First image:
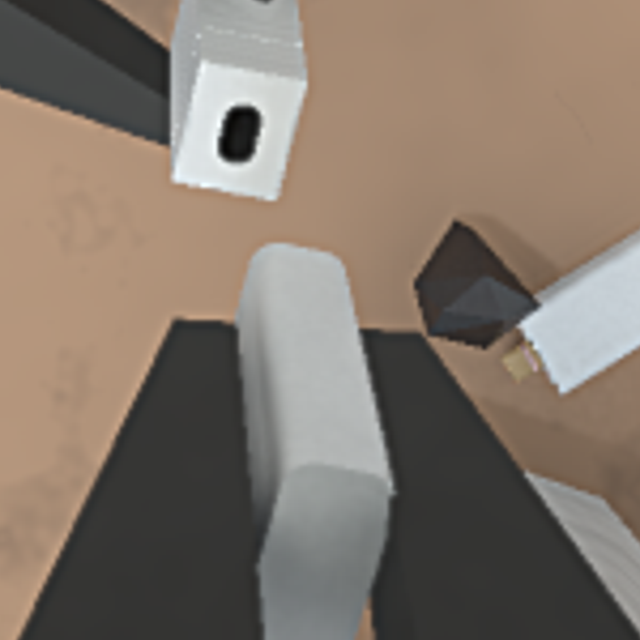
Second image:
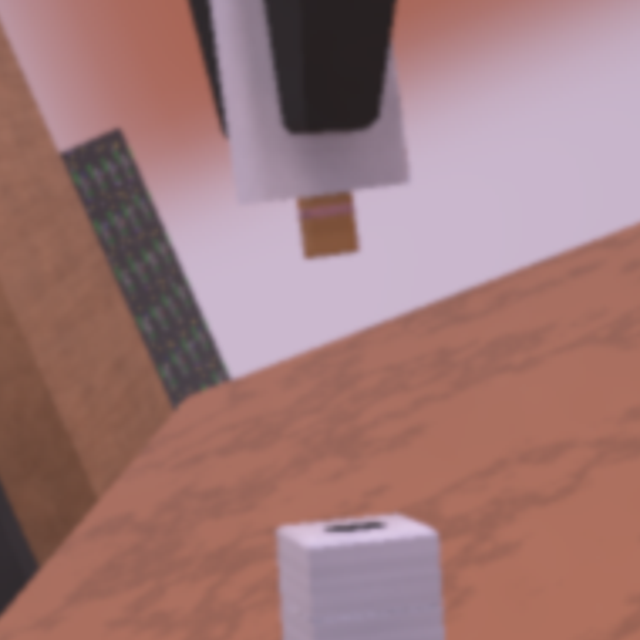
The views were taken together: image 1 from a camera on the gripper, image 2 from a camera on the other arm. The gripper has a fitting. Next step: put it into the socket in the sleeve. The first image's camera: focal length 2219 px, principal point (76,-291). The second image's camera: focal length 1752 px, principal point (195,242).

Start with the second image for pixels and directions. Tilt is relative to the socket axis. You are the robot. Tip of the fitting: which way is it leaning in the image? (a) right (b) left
a

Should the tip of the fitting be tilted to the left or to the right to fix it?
The tip should be tilted to the left.

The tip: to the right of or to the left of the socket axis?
Left

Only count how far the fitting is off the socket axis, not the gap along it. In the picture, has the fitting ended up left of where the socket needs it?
Yes

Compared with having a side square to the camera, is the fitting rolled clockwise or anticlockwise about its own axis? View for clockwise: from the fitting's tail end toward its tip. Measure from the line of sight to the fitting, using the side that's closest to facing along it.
Anticlockwise

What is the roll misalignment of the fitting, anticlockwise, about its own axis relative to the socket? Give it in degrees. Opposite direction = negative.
-2

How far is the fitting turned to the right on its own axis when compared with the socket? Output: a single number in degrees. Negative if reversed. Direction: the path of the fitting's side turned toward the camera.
-2

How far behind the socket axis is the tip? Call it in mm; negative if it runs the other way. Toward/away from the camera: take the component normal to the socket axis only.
1.4

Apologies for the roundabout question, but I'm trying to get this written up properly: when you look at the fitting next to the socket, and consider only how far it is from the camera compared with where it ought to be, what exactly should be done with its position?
Move it closer to the camera
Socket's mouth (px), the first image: (239,134)
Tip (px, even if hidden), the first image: (272,299)
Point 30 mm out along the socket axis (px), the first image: (255,352)
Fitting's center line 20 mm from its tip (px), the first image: (298,463)
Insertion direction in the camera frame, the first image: [0.03, -0.33, 0.94]
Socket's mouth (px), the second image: (355,527)
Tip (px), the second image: (332,255)
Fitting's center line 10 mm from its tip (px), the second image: (317,140)
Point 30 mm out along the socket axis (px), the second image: (334,177)
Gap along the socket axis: 23.3 mm
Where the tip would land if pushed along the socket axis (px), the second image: (348,525)
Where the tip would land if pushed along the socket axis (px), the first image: (257,136)
